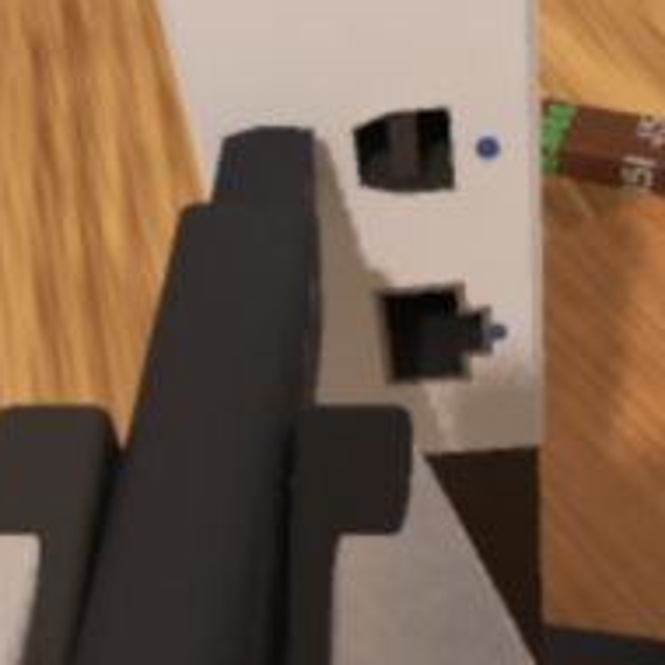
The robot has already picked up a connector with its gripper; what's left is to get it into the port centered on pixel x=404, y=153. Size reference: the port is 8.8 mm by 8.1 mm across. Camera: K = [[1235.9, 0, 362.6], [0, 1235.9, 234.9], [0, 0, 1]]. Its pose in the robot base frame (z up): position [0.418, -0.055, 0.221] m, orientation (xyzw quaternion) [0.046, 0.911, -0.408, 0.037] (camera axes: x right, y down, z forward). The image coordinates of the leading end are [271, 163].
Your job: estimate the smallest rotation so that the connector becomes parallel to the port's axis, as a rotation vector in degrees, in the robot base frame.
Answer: [1, 0, 3]

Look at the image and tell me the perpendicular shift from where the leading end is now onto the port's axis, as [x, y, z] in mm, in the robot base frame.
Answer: [-10.7, 0.5, -1.6]

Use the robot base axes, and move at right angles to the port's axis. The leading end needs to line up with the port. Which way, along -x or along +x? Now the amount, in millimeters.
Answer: 10.7 mm -x

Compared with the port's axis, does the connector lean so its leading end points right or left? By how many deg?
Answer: 3° right

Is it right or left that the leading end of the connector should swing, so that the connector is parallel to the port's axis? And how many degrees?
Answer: 3° left

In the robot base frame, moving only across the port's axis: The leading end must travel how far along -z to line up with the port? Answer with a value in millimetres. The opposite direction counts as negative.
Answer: +1.6

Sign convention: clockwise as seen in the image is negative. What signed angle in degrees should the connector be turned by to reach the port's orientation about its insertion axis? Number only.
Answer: 6

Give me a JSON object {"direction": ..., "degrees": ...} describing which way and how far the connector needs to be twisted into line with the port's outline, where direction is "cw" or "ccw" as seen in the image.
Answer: {"direction": "ccw", "degrees": 6}

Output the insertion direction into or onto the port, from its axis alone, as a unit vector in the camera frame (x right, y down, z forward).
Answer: [-0.01, -0.67, 0.74]

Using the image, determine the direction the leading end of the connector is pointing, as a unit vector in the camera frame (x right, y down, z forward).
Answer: [0.05, -0.68, 0.73]

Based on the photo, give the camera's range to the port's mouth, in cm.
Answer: 10.2 cm

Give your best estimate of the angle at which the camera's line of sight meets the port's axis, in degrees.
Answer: 38

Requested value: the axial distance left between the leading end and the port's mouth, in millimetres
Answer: 1.7

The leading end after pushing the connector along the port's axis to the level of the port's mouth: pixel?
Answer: [272, 150]
